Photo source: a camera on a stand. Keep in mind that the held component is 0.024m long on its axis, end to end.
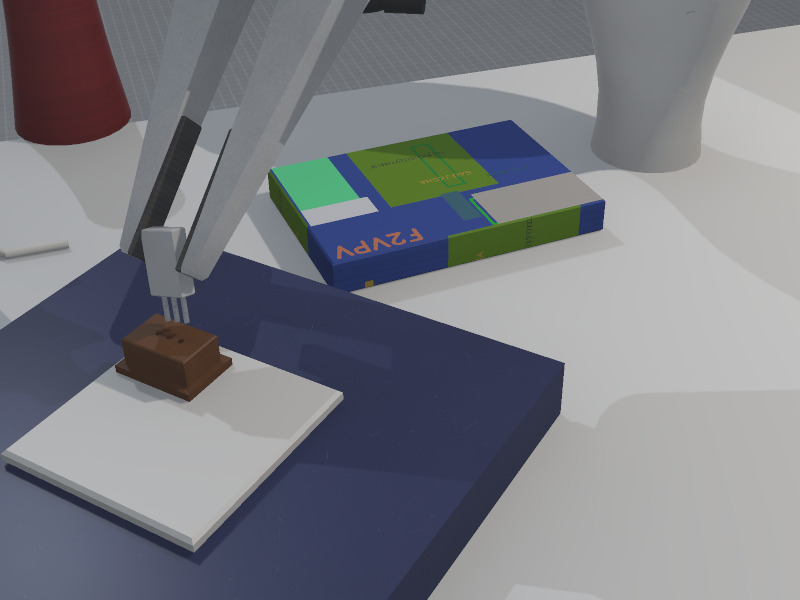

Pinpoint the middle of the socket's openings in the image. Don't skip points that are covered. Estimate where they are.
(169, 336)
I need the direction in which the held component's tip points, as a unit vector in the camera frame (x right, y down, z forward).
[0.11, 0.96, 0.24]
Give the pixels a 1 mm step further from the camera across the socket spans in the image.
2.3
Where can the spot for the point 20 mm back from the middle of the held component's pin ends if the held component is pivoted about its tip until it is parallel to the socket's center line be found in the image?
(166, 255)
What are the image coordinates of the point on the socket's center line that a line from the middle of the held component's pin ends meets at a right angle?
(167, 329)
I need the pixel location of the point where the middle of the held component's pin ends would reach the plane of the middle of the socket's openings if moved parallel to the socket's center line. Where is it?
(178, 329)
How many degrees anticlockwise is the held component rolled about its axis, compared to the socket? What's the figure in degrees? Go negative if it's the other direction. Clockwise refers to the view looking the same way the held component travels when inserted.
-4
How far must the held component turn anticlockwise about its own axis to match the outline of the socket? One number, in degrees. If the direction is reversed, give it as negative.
4
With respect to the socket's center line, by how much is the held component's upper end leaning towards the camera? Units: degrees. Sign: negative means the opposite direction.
-21
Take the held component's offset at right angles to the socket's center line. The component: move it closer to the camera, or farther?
Closer
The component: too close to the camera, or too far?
Too far
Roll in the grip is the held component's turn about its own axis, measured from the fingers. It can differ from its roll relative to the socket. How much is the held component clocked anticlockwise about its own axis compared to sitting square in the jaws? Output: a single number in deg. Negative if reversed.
-6
